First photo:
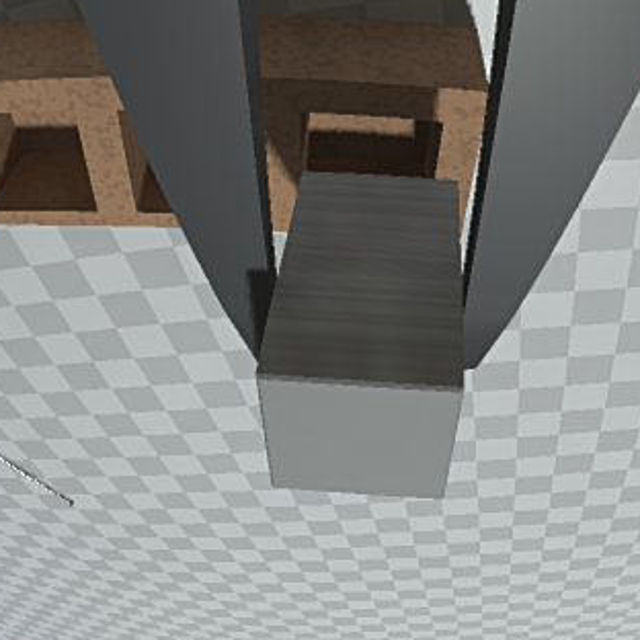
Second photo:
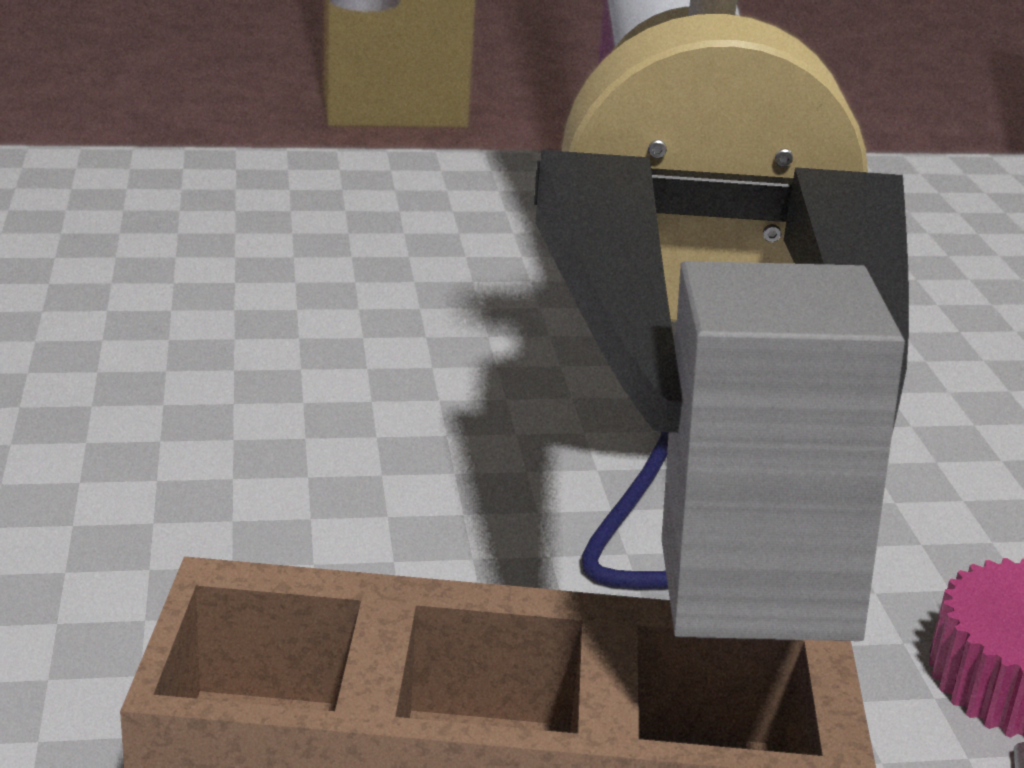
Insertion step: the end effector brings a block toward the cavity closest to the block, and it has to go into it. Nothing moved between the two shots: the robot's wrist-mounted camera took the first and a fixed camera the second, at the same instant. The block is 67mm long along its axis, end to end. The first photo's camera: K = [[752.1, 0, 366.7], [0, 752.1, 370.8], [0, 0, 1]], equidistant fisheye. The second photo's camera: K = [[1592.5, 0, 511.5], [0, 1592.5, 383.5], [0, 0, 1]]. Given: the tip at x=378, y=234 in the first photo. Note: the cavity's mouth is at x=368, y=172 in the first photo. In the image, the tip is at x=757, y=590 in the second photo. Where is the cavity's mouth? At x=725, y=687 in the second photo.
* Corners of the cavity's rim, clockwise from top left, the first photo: x=300, y=112, x=444, y=121, x=427, y=226, x=300, y=218

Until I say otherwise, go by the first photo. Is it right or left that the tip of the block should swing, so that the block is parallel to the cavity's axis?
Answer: Left
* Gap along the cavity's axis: 27 mm

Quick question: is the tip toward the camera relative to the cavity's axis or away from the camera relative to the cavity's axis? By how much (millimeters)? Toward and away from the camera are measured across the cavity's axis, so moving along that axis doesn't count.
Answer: 0 mm
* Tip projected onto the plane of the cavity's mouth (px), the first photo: x=379, y=171
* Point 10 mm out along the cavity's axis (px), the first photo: x=367, y=194

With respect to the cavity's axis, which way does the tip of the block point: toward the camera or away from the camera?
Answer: Away

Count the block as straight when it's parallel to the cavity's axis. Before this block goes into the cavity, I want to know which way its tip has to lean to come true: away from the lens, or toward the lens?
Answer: Toward the lens
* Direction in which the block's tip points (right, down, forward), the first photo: [0.07, -0.75, 0.66]
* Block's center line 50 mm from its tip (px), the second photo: x=778, y=377
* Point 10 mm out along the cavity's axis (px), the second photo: x=731, y=652
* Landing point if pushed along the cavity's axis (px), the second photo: x=740, y=687
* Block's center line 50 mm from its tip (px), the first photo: x=364, y=379
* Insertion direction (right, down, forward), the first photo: [0.02, -0.80, 0.60]
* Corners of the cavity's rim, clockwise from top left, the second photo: x=637, y=625, x=804, y=640, x=822, y=756, x=638, y=739
